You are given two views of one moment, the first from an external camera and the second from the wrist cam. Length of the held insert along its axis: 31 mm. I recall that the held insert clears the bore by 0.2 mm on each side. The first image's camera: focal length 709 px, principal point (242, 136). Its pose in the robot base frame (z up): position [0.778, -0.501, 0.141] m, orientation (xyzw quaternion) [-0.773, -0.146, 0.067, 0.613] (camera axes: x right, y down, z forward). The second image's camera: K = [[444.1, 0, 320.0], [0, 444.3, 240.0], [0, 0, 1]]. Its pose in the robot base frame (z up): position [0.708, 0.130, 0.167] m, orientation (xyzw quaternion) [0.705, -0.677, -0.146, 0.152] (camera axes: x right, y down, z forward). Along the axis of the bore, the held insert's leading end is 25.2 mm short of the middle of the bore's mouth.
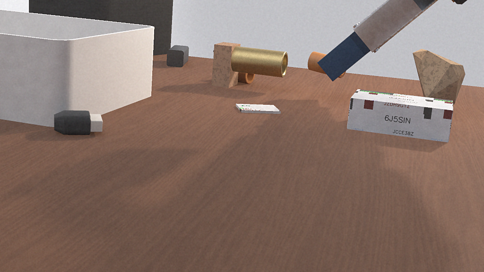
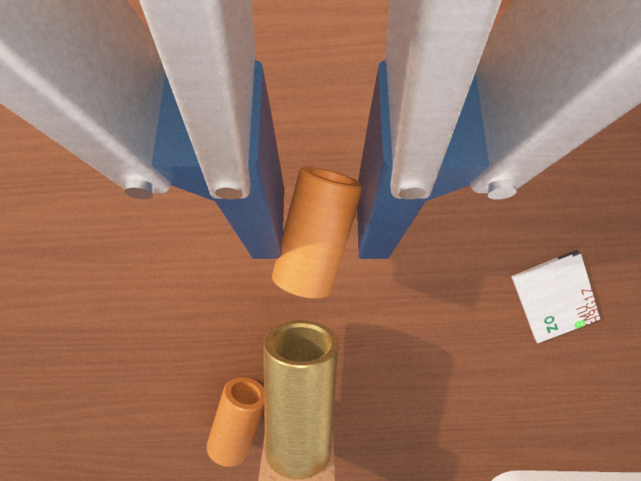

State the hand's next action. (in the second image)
Swing the held insert's rear end 13.3° left and 5.3° toward the camera, pivoting on its leading end. Move the held insert 6.6 mm away from the camera. Then guide it straight in.
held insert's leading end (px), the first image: (312, 60)
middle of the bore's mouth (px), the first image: (284, 64)
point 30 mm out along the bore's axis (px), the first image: (316, 68)
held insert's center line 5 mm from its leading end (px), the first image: (316, 61)
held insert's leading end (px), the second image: (301, 282)
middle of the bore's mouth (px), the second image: (301, 341)
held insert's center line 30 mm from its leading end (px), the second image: (331, 181)
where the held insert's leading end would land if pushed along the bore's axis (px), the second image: (300, 354)
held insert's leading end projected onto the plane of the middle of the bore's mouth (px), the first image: (285, 57)
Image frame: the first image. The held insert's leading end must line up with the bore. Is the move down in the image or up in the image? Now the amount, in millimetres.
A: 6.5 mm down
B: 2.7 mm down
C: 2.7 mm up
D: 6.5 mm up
A
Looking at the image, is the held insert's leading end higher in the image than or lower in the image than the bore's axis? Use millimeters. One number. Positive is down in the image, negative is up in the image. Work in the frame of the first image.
-6.5
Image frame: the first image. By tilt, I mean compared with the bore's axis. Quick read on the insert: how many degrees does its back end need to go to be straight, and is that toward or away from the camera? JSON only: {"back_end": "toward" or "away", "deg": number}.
{"back_end": "away", "deg": 12.4}
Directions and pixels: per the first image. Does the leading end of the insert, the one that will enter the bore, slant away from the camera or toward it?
away
